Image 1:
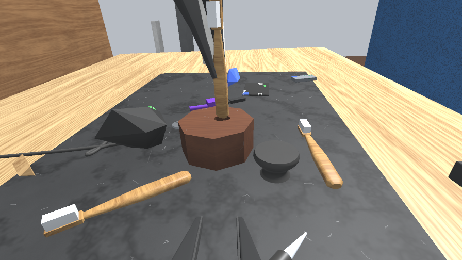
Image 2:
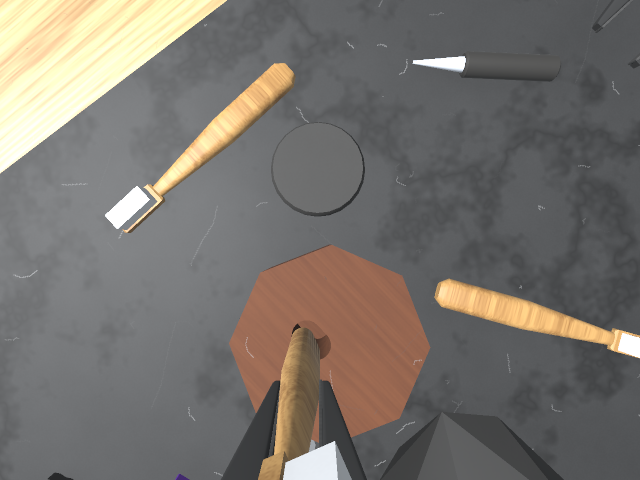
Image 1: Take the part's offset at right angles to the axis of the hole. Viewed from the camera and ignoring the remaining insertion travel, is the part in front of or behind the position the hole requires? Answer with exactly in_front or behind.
behind

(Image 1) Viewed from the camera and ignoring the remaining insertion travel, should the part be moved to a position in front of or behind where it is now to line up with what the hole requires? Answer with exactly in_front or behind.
in_front

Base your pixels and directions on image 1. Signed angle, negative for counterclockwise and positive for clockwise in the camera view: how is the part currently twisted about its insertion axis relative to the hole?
20°

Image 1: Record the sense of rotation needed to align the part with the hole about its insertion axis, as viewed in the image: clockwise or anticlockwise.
anticlockwise

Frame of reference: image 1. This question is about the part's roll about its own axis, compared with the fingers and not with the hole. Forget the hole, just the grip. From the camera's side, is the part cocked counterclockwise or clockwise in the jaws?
counterclockwise

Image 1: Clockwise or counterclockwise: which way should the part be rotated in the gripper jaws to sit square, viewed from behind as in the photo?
Clockwise

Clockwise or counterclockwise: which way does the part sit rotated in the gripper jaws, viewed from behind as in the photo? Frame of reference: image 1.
Counterclockwise

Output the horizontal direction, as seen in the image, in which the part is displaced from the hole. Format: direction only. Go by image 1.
right

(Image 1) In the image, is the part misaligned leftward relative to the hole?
No
